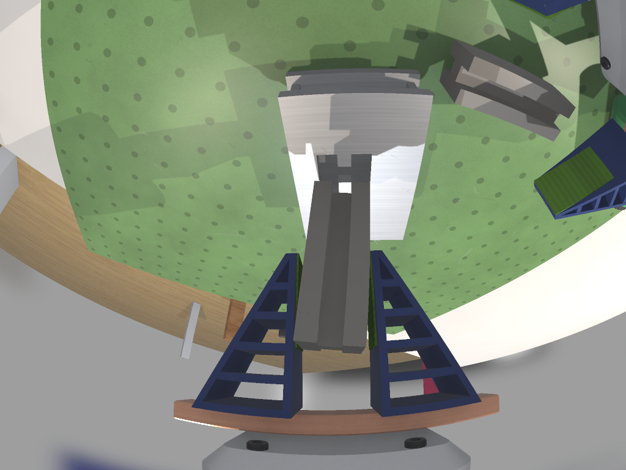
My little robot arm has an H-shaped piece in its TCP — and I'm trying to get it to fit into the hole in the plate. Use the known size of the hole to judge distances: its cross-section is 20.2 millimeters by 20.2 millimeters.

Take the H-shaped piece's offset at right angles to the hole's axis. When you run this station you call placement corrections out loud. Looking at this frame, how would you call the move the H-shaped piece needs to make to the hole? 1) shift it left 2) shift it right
2
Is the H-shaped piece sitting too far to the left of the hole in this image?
Yes
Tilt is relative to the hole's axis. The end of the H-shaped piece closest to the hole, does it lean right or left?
It leans right.
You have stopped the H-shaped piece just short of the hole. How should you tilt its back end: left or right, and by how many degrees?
Right, 3°
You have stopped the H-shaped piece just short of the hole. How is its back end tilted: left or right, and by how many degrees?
Left, 3°
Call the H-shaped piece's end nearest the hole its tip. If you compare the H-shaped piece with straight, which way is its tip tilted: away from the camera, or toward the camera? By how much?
Toward the camera, 6 degrees
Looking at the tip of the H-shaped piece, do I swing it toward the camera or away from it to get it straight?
Away
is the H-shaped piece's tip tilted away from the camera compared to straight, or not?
no
